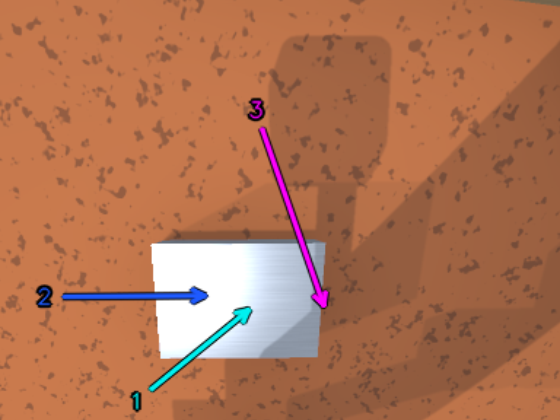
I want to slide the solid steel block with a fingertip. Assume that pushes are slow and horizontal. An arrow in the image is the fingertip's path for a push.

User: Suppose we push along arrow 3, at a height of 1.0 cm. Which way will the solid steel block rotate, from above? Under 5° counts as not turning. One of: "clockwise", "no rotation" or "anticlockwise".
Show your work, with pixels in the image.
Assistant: The push goes from [262, 129] to [323, 305].
In the image, it goes mostly down.
The center of mass is at [238, 297].
The push's line passes right of the center of mass.
Pushing down, right of the center of mass, turns it clockwise.
Answer: clockwise
